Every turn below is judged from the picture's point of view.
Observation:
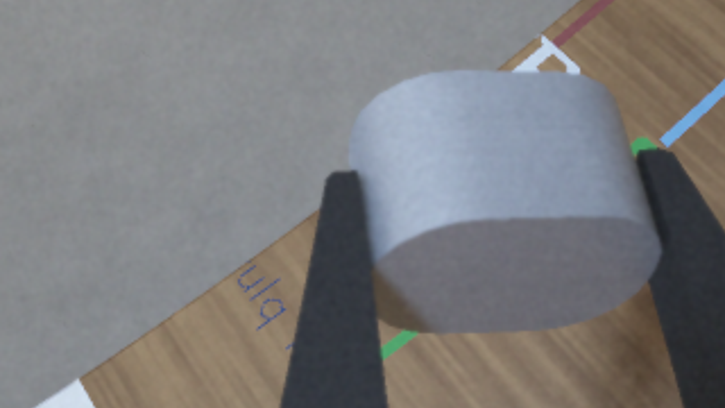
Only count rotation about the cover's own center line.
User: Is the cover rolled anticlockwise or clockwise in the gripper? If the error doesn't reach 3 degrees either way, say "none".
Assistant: clockwise

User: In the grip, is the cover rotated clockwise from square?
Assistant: yes
